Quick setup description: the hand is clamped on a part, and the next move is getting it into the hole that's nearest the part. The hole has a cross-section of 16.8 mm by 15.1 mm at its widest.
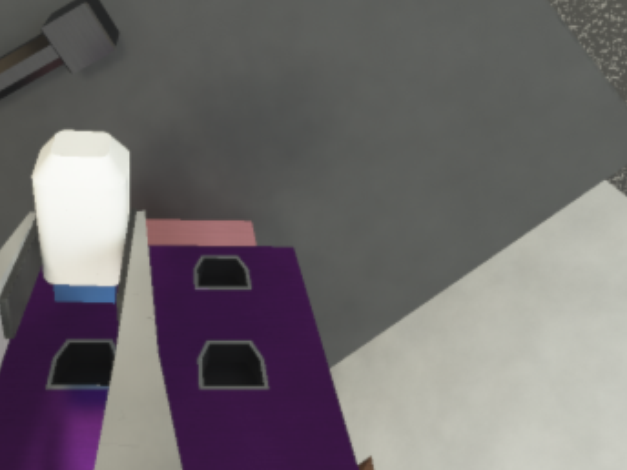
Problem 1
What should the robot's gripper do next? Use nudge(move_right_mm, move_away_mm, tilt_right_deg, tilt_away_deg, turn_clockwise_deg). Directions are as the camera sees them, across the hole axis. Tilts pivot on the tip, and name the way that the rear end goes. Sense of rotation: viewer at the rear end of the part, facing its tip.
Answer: nudge(-2.5, -12.6, -1, 7, 0)
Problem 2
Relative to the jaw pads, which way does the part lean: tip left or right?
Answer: Left
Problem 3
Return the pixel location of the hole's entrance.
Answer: [85, 363]
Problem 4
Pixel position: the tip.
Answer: [88, 282]
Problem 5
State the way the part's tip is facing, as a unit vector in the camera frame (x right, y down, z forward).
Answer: [-0.08, 0.80, 0.59]
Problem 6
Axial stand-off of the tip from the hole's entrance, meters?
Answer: 0.0186 m
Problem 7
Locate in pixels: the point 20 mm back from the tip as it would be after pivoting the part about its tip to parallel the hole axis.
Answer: [84, 225]
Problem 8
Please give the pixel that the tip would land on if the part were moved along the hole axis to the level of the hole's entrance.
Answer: [91, 329]
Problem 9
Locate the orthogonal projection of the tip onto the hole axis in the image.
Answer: [81, 315]
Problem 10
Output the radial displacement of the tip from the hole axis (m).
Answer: 0.0128
